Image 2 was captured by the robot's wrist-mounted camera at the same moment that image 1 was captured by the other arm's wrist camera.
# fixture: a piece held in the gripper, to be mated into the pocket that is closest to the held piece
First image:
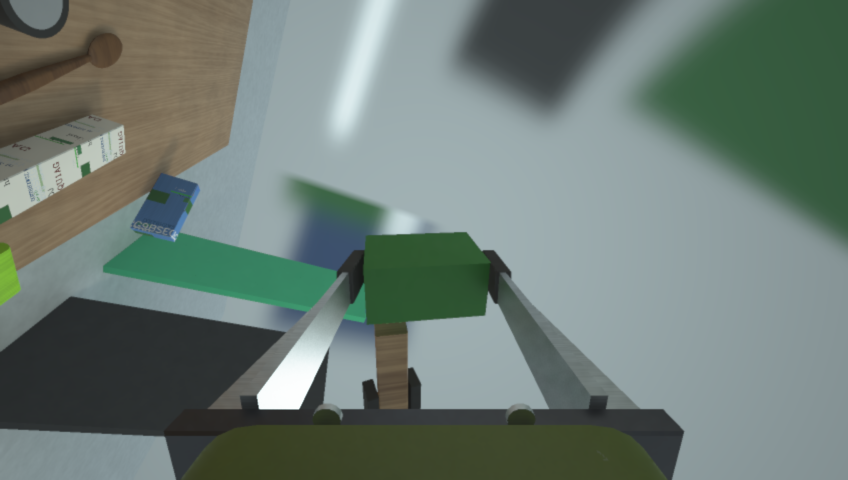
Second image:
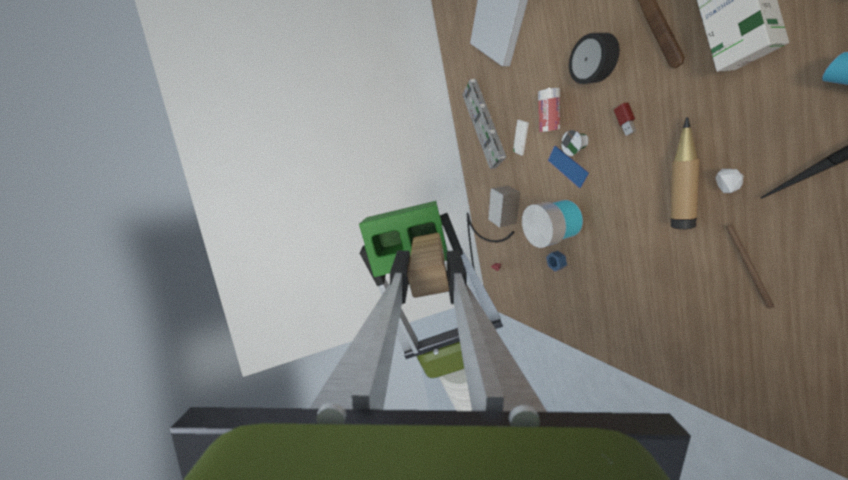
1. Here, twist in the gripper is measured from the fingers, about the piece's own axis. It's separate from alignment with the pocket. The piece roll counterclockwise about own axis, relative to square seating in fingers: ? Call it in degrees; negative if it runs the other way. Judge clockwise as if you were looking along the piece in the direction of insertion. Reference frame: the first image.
12

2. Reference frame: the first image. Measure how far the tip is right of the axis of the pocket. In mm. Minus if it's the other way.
-2.8

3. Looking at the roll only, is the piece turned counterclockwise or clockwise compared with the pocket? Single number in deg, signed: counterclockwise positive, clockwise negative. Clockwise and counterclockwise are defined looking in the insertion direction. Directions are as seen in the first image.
-2

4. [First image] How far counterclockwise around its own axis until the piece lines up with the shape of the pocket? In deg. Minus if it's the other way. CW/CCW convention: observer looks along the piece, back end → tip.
2

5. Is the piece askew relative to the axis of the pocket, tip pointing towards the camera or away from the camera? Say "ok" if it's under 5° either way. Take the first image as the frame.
ok

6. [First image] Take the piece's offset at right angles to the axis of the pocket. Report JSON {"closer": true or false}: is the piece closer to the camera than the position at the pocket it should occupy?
{"closer": true}
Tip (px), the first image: (390, 326)
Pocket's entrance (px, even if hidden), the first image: (395, 297)
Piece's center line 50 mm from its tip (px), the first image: (392, 393)
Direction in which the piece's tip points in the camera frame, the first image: [0.02, -0.93, -0.37]
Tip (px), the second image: (428, 245)
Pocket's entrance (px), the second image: (423, 235)
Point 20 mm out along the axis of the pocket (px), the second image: (422, 242)
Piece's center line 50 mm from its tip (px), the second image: (428, 270)
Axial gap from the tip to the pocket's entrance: 16.8 mm
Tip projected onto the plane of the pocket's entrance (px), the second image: (428, 239)
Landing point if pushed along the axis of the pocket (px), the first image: (390, 301)
